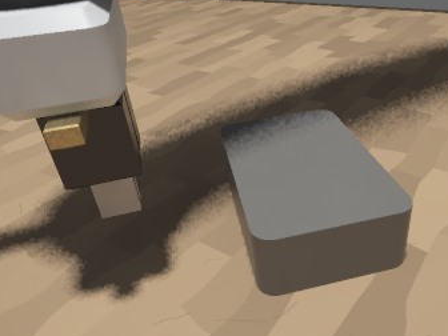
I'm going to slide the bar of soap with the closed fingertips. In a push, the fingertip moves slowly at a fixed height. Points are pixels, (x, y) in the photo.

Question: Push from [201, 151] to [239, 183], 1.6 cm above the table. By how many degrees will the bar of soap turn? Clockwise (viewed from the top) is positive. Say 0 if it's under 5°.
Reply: 0
